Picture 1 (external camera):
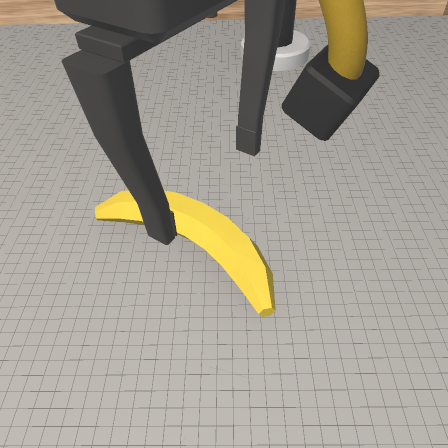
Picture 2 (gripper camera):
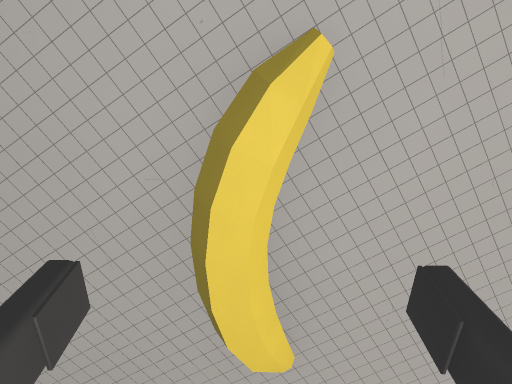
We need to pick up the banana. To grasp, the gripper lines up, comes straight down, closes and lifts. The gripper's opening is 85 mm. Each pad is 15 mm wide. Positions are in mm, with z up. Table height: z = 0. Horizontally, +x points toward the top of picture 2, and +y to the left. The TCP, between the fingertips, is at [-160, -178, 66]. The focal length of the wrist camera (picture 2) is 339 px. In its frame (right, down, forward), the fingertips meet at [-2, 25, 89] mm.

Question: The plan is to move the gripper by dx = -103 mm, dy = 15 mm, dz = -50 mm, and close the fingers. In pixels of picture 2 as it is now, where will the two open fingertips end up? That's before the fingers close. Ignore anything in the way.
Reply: [141, 380] and [304, 381]

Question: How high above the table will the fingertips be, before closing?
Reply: 15 mm

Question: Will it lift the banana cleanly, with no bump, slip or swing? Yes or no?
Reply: No
